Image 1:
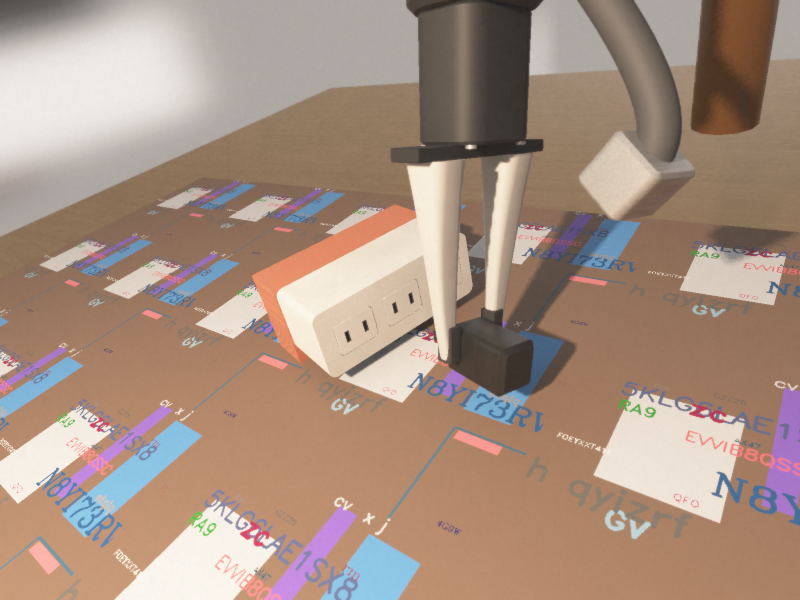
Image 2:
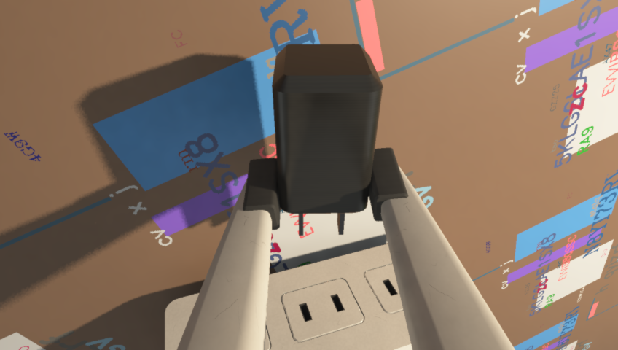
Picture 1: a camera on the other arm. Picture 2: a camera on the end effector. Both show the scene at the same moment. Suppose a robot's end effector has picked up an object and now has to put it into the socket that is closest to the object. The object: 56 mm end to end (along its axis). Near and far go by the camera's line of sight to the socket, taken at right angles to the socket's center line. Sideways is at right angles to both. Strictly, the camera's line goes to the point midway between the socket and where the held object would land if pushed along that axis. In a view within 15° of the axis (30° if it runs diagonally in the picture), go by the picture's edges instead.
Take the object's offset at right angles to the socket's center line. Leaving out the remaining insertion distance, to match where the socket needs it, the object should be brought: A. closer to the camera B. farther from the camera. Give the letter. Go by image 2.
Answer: A

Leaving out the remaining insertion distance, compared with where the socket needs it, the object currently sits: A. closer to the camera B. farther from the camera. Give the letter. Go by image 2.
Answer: B

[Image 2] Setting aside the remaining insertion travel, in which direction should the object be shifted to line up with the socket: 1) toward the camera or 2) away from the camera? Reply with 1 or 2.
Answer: 1

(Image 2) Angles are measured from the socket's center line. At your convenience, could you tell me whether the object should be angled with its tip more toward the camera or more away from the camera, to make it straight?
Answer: Toward

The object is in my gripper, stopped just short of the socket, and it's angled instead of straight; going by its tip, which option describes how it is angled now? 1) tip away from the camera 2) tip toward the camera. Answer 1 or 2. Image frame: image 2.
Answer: 1

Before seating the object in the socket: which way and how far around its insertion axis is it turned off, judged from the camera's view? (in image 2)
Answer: clockwise 17°

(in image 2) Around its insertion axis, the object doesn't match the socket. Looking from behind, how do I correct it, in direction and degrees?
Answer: Counter-clockwise by 17°
